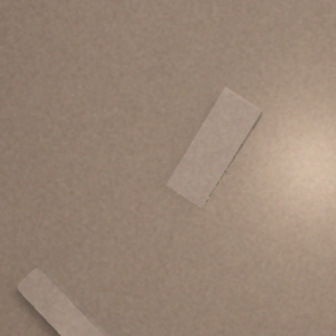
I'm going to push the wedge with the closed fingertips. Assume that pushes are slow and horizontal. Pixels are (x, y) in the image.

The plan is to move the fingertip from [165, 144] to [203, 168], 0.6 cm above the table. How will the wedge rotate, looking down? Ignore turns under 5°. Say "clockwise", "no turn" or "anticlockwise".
anticlockwise
